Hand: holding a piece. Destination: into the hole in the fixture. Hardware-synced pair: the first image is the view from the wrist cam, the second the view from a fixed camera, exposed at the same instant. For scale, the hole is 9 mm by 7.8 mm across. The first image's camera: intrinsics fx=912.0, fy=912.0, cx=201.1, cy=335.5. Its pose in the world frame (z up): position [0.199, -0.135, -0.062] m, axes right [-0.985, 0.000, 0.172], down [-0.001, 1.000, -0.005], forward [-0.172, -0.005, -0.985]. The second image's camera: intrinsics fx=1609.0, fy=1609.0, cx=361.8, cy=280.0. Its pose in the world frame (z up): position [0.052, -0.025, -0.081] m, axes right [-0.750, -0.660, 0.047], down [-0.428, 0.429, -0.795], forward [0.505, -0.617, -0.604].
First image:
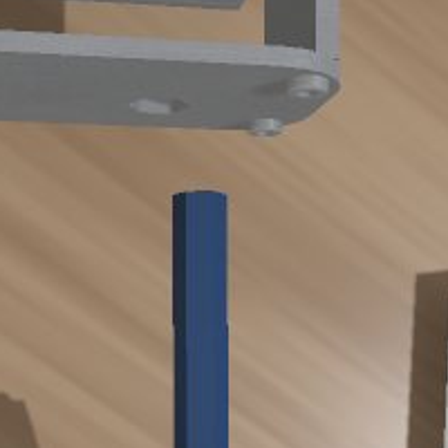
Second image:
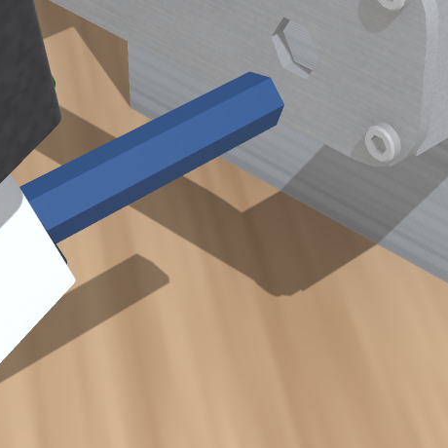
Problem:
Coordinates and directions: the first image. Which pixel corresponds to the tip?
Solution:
(199, 194)
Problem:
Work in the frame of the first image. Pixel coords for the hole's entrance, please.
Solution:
(159, 105)
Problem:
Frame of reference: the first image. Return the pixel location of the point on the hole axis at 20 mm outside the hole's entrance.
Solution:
(159, 248)
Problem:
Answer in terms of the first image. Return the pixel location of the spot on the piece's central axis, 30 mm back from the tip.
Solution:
(200, 407)
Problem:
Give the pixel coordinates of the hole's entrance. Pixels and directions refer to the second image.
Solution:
(295, 48)
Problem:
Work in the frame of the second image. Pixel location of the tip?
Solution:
(263, 98)
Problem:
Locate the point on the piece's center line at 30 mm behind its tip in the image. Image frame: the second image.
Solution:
(87, 189)
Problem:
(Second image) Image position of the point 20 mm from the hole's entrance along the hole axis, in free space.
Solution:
(188, 101)
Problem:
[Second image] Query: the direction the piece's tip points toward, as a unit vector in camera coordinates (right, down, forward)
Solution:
[0.66, -0.43, 0.62]
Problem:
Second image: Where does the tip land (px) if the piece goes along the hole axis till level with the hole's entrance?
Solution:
(326, 65)
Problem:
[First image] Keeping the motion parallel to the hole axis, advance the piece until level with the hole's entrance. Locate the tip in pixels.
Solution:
(199, 108)
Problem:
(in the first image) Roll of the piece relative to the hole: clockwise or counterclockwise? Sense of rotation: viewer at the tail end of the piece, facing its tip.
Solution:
Counterclockwise
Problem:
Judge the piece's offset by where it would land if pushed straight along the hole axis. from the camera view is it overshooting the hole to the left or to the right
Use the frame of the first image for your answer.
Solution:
to the right
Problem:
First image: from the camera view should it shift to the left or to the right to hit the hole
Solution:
to the left
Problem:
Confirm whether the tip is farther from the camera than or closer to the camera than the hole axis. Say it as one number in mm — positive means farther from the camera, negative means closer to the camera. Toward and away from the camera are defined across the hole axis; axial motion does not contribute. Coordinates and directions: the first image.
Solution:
1.2
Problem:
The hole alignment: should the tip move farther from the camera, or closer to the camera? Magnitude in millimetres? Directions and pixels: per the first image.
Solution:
Closer, 1.2 mm
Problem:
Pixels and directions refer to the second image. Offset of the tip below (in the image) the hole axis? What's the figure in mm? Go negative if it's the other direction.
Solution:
4.0
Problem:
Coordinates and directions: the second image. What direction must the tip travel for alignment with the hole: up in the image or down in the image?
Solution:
Up
